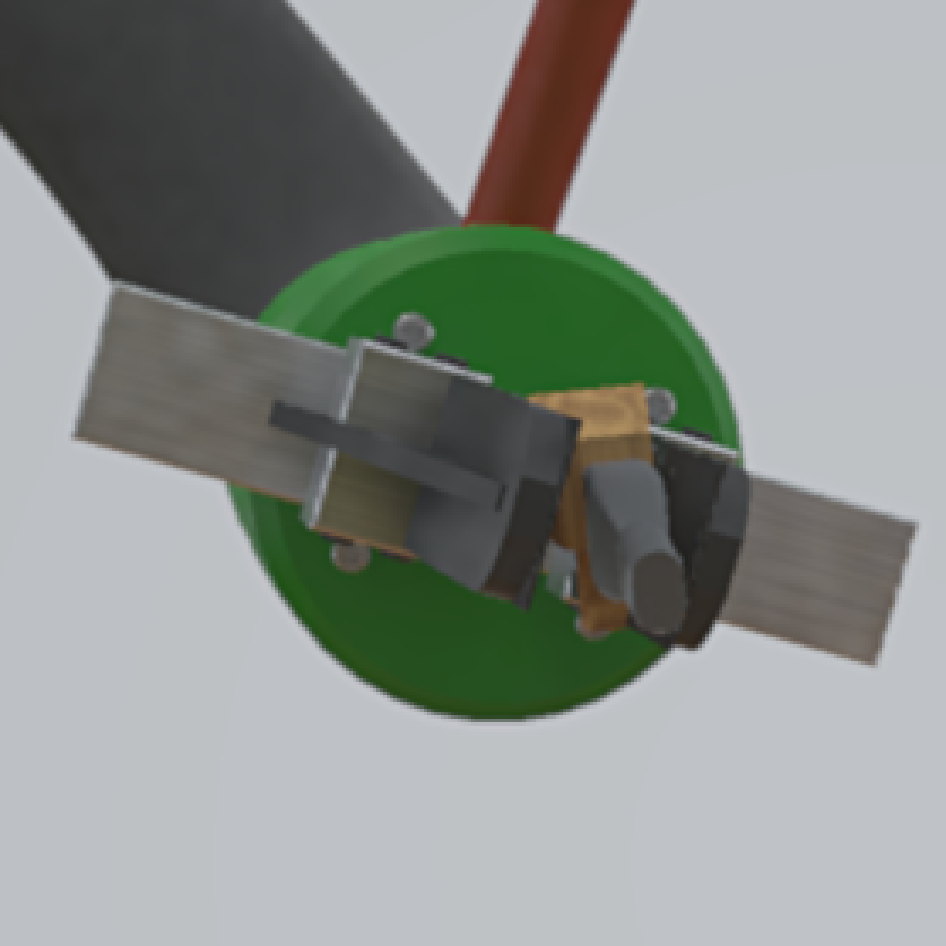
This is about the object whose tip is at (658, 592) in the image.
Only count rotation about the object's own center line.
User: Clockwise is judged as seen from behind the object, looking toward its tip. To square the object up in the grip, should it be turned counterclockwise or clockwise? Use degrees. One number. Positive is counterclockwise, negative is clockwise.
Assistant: +23
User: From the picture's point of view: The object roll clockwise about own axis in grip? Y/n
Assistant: no
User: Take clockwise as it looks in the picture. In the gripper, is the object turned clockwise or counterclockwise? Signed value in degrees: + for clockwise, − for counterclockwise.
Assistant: -23
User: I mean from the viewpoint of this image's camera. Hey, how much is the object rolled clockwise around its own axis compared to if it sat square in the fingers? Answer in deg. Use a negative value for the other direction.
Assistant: -23
